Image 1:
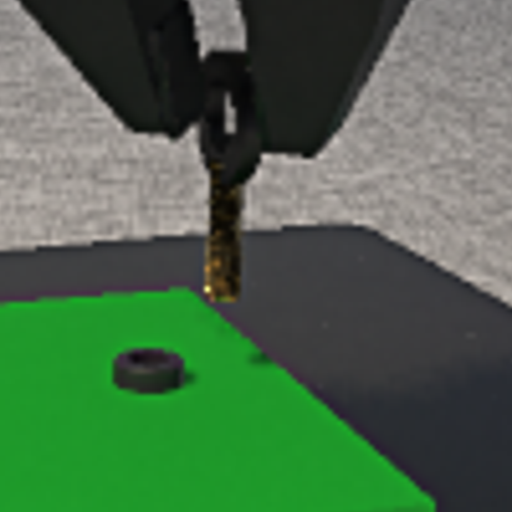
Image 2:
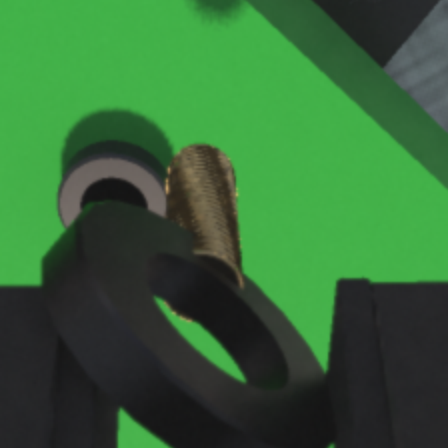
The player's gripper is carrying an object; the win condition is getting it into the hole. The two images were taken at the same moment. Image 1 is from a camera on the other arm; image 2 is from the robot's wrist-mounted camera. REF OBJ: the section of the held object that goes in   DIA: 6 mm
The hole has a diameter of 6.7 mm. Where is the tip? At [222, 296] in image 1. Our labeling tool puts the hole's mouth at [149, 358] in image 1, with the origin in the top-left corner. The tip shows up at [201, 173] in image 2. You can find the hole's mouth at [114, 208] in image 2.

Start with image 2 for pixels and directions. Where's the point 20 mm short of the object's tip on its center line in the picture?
[201, 273]
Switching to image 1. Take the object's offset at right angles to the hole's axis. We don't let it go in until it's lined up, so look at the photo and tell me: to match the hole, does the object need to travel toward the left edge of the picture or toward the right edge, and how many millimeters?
Toward the left edge, 12 mm
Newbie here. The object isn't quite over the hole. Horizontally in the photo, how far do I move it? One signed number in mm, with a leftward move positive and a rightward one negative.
+12 mm
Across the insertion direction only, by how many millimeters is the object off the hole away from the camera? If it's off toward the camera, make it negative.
+2 mm
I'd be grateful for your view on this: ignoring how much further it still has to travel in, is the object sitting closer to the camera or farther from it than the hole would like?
farther
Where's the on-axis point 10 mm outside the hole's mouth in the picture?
[150, 299]
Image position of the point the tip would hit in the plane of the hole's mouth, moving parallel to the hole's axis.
[220, 356]
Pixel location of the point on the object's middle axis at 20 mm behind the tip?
[227, 175]
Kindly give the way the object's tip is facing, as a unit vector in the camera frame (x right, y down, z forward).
[-0.01, 0.89, 0.46]
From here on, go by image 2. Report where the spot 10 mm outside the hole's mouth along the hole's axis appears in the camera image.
[106, 251]
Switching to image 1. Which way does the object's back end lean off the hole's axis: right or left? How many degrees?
0°
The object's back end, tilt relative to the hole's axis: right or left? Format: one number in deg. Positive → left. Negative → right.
0
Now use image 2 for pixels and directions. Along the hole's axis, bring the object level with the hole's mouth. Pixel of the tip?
[202, 136]
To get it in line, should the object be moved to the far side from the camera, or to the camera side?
To the far side from the camera, 9 mm.
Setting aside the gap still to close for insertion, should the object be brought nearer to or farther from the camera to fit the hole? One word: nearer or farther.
farther
